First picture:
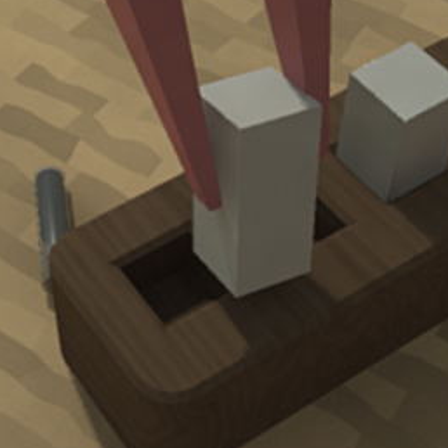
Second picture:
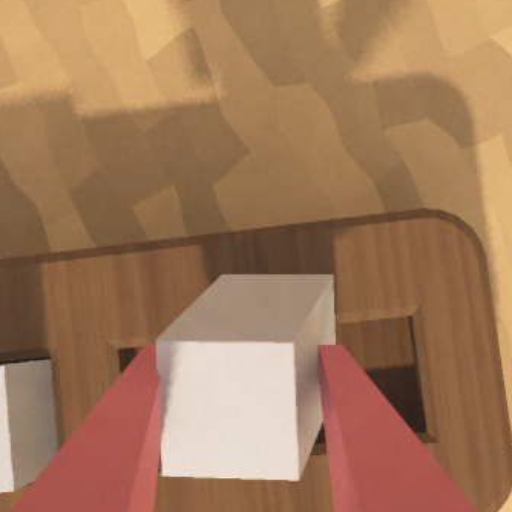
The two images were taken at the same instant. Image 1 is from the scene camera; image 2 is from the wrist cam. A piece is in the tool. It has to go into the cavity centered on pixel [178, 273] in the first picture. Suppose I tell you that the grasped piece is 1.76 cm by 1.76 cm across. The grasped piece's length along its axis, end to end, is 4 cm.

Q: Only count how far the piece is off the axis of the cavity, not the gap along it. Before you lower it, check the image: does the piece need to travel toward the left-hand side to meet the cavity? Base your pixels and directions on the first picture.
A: Yes
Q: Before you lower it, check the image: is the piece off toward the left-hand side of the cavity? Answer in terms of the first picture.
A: No
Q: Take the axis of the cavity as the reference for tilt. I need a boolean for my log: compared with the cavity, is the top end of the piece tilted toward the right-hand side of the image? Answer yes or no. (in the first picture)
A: no
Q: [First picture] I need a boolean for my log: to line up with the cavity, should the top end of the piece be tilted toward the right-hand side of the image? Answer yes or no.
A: yes
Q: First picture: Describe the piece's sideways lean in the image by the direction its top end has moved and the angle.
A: Left, 2°
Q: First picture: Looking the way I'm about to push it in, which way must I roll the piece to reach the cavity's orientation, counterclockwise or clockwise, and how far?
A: Counterclockwise, 6°.
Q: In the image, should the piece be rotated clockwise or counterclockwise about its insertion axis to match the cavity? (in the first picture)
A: counterclockwise
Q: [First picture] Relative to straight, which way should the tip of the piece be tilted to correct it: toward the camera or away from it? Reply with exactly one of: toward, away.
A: away
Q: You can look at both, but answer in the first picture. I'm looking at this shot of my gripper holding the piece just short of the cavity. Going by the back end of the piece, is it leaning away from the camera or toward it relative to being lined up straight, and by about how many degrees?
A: Away from the camera, 16°
